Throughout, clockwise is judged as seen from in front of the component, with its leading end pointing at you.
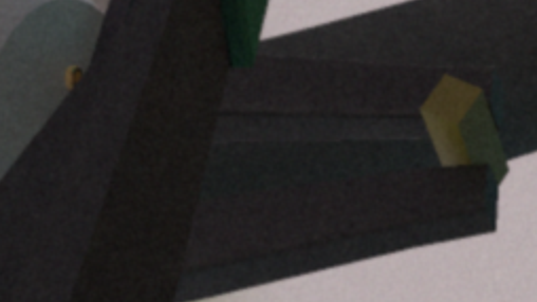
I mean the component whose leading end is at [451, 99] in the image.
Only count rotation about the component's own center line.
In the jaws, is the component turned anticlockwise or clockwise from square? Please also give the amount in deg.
Clockwise, 28.8 degrees
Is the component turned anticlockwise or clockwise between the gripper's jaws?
Clockwise
